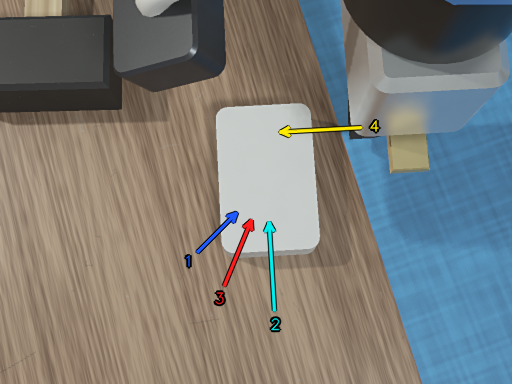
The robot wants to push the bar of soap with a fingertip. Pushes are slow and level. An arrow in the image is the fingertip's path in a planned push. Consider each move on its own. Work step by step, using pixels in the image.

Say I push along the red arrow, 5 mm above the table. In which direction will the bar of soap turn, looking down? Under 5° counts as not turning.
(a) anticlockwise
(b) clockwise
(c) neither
Center of mass: (266, 181)
Path: (224, 285) to (251, 220)
The line of the push goes through the center of mass.
That leaves almost no lever to turn it.
Answer: c

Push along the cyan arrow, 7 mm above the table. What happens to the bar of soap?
Center of mass: (266, 181)
Path: (274, 310) to (269, 223)
The line of the push goes through the center of mass.
That leaves almost no lever to turn it.
Answer: It slides along with almost no turn.
